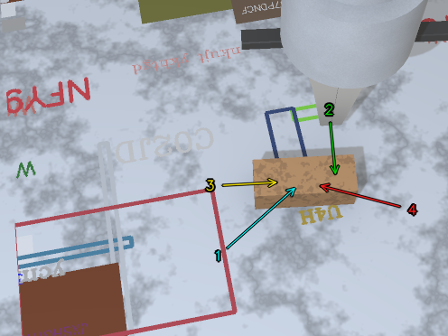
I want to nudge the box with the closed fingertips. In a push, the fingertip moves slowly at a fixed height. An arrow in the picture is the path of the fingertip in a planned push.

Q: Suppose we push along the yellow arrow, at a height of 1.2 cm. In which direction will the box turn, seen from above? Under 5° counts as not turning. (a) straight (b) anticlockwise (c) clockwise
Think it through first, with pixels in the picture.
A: The push goes from (222, 185) to (276, 182).
In the picture, it goes mostly right.
The center of mass is at (303, 182).
The push's line passes through the center of mass.
Pushing right, through the center of mass, slides it with almost no turn.
Answer: a
